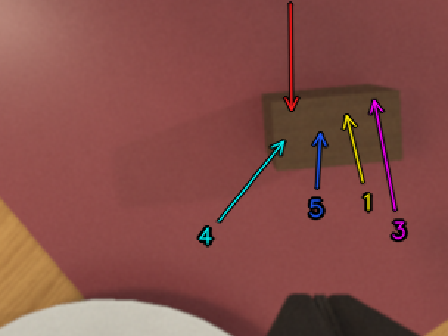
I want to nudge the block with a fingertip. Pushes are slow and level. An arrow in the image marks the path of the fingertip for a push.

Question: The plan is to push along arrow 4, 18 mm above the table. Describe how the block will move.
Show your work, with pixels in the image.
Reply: The push goes from (219, 220) to (283, 141).
In the image, it goes mostly up.
The center of mass is at (326, 124).
The push's line passes left of the center of mass.
Pushing up, left of the center of mass, turns it clockwise.
Answer: It slides, and turns clockwise by about 15° (seen from above).
